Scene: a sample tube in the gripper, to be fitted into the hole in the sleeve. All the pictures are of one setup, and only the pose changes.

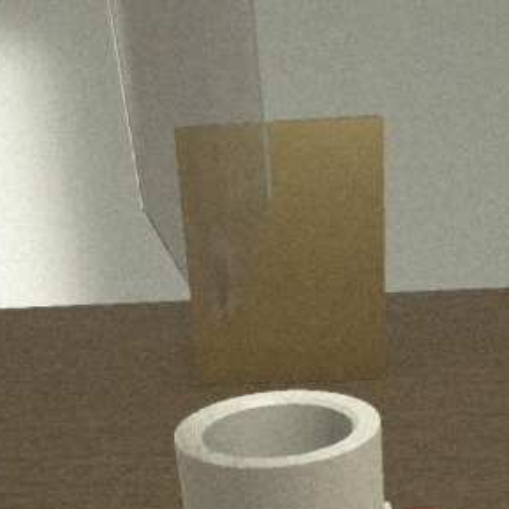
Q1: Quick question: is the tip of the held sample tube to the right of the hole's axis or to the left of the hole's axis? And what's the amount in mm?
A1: 5.8 mm left
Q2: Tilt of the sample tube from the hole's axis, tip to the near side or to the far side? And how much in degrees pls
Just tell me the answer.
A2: 4° to the far side
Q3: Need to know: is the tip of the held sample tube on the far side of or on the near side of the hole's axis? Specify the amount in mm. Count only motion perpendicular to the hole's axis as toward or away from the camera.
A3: 14.8 mm to the far side
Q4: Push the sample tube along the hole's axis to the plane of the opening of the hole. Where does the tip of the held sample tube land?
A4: (230, 391)
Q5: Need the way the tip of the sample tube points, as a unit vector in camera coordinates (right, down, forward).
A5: [0.09, 0.89, 0.46]

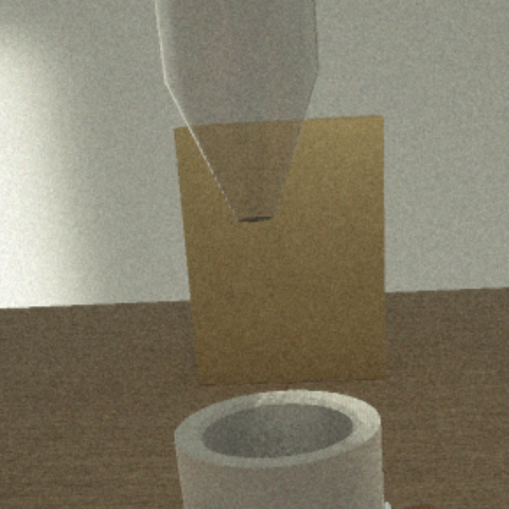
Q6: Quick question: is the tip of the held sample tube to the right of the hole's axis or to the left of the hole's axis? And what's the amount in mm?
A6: 0.3 mm left
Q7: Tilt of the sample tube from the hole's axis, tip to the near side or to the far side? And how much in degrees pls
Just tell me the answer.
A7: 0°
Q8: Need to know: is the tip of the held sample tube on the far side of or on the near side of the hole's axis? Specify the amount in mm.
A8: 0.7 mm to the far side
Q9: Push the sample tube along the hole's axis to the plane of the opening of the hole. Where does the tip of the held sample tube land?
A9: (274, 422)
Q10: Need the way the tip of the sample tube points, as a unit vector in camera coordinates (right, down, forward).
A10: [0.08, 0.92, 0.38]

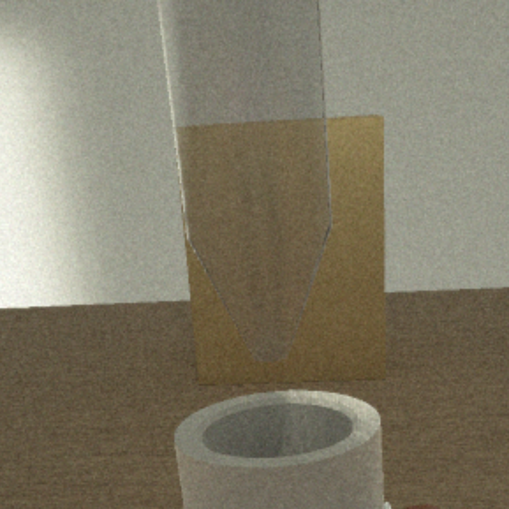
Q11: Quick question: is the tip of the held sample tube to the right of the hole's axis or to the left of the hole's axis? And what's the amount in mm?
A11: 0.0 mm
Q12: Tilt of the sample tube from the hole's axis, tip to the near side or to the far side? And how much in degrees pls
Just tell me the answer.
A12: 0°
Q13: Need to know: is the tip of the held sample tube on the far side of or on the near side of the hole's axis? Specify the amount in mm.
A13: 0.0 mm
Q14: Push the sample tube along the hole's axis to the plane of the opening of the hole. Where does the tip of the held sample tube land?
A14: (277, 424)
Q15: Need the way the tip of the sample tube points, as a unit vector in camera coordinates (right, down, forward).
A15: [0.08, 0.92, 0.38]

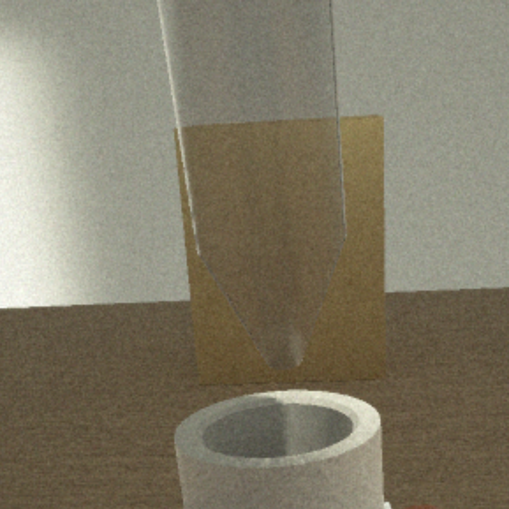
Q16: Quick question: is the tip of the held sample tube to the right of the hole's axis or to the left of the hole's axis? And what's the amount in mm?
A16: 1.6 mm right
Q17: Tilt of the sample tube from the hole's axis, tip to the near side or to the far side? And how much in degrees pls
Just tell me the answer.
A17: 9° to the far side
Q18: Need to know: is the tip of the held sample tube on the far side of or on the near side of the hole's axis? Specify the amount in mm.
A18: 0.8 mm to the near side
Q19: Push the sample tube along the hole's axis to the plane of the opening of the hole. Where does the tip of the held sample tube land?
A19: (289, 426)
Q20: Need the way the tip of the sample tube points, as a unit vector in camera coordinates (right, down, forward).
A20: [0.10, 0.84, 0.53]

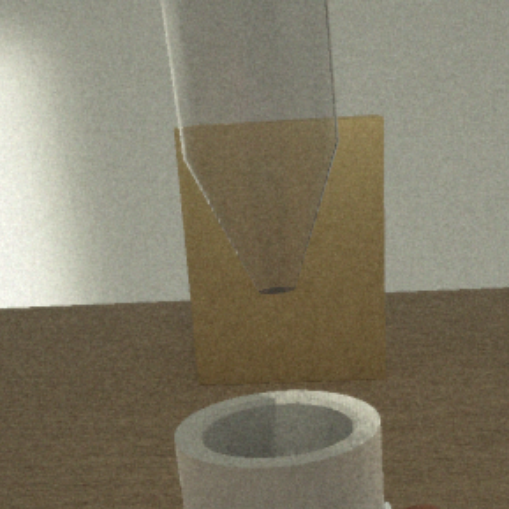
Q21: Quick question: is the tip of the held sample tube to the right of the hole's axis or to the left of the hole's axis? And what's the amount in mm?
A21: 1.4 mm right
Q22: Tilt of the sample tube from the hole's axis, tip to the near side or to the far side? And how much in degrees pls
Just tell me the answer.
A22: 2° to the near side
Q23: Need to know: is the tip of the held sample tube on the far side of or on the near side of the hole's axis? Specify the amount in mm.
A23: 3.6 mm to the near side
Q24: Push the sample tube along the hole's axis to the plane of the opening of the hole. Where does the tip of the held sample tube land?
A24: (289, 434)
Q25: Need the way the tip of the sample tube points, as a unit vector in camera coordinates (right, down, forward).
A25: [0.11, 0.93, 0.35]

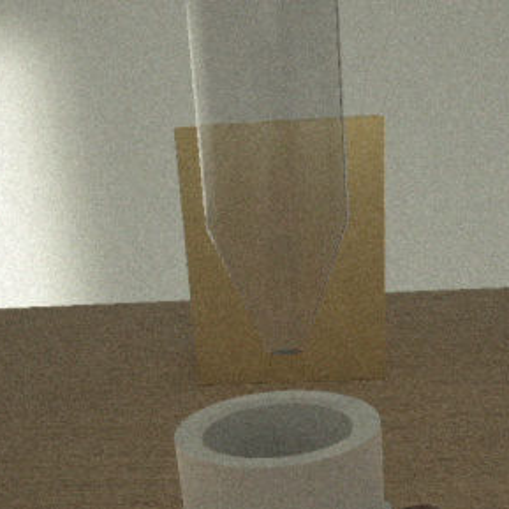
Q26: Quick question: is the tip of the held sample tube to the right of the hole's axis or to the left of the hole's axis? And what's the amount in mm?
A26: 1.9 mm right
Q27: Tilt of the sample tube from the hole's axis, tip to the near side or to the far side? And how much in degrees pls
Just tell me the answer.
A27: 8° to the near side
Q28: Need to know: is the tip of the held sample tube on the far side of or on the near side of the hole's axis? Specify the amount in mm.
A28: 0.3 mm to the far side
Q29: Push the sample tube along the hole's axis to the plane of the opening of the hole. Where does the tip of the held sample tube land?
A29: (291, 422)
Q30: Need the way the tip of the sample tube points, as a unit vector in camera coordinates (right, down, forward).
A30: [0.07, 0.97, 0.25]

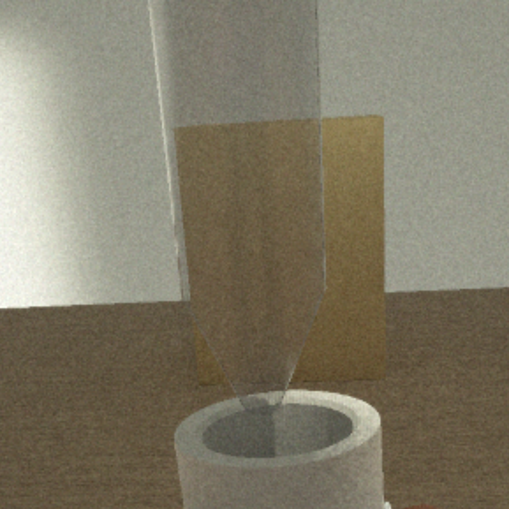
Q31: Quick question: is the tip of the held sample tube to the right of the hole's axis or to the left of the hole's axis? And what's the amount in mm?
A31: 1.7 mm left
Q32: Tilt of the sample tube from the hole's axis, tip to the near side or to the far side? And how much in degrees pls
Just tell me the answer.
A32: 4° to the far side
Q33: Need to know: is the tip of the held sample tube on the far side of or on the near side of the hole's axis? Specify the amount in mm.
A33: 0.9 mm to the near side
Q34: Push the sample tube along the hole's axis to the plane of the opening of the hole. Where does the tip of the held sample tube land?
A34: (264, 428)
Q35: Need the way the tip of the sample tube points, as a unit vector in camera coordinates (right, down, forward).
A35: [0.05, 0.89, 0.45]

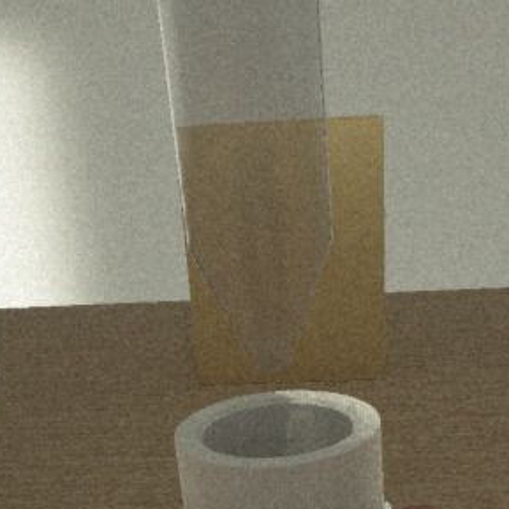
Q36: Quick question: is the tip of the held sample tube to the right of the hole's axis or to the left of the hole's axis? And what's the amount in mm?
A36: 0.0 mm
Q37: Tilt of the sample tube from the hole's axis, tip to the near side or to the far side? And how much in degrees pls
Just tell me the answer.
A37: 0°
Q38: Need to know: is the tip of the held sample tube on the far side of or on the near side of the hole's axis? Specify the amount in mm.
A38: 0.0 mm
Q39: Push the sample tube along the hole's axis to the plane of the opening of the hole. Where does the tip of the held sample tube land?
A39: (277, 424)
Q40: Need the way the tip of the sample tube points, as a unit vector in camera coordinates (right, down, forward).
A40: [0.08, 0.92, 0.38]
